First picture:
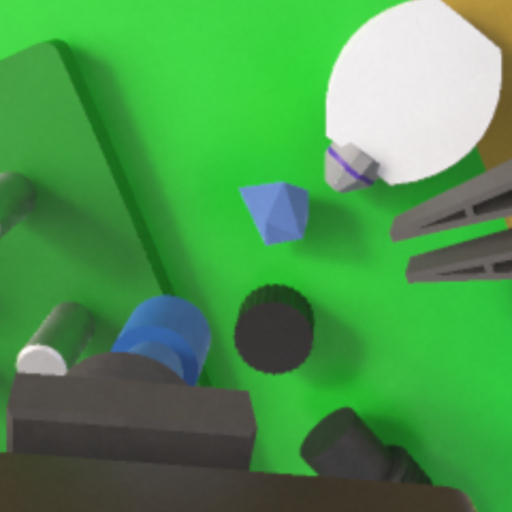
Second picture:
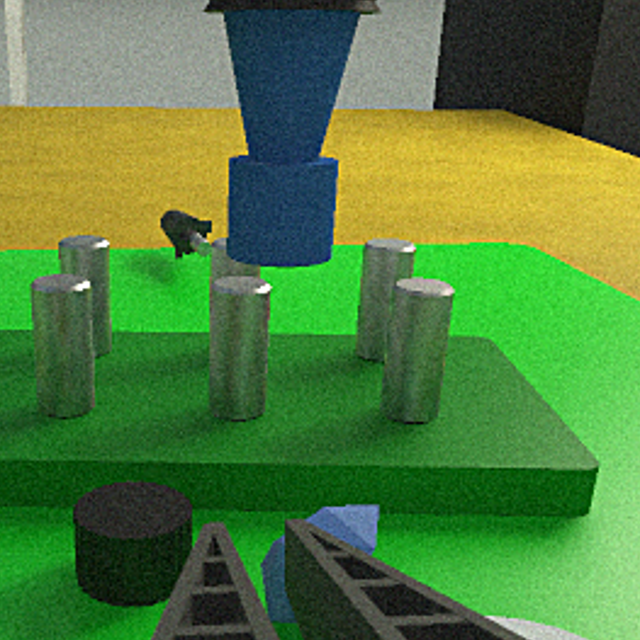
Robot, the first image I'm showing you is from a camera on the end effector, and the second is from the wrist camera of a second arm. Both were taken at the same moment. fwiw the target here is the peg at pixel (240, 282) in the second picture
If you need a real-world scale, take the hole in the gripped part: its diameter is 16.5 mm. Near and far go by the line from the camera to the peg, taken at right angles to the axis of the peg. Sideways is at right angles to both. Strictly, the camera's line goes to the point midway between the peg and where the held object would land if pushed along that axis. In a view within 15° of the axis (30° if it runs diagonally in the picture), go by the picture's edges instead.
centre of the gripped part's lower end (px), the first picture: (169, 334)
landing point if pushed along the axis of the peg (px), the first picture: (180, 307)
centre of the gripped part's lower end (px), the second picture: (278, 256)
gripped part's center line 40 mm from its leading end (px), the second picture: (290, 37)
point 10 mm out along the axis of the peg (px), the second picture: (242, 243)
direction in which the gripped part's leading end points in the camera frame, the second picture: [-0.01, 0.92, 0.39]
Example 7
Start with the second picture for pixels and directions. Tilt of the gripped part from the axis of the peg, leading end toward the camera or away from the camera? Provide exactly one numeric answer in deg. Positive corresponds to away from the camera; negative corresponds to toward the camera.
-1
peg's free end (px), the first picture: (40, 370)
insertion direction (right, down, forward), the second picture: [0.00, 0.91, 0.41]
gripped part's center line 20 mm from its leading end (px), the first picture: (152, 370)
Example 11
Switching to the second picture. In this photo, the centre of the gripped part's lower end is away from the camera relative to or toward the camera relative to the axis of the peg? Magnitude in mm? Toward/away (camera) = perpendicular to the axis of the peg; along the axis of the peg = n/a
toward, 45.2 mm
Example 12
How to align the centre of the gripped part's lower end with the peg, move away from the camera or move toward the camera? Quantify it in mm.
away, 45.2 mm
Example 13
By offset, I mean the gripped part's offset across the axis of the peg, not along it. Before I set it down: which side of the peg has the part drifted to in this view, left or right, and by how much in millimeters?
Right, 8.2 millimeters
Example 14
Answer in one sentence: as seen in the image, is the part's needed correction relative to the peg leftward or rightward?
Its needed correction is leftward.
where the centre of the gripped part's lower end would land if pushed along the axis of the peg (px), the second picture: (274, 340)
